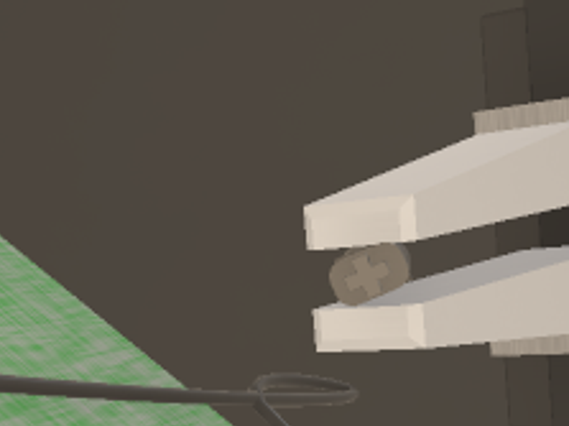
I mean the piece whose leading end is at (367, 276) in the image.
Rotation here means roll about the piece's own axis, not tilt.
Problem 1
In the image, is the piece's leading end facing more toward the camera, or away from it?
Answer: Toward
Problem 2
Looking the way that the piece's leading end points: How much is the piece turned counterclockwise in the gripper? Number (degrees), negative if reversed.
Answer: -18
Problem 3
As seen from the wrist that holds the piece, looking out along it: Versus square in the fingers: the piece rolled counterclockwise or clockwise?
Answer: Clockwise
